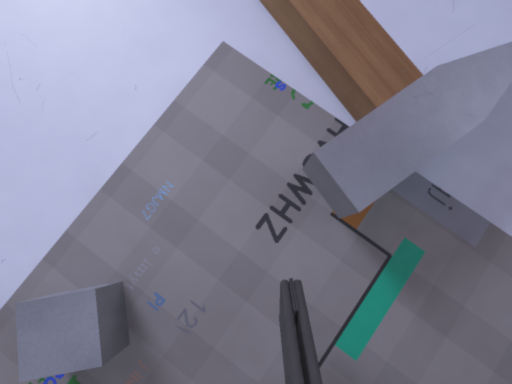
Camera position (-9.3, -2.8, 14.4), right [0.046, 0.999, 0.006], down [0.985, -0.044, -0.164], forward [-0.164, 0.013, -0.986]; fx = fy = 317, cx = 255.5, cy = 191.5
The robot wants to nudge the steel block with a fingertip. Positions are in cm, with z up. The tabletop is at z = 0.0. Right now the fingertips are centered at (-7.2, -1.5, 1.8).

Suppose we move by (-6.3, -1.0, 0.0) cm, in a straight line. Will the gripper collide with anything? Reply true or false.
false

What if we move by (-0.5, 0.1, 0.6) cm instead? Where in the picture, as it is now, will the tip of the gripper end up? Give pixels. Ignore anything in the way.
(293, 287)

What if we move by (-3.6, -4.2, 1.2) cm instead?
(169, 208)

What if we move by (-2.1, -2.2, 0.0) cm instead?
(229, 247)

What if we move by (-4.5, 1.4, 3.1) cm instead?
(337, 162)
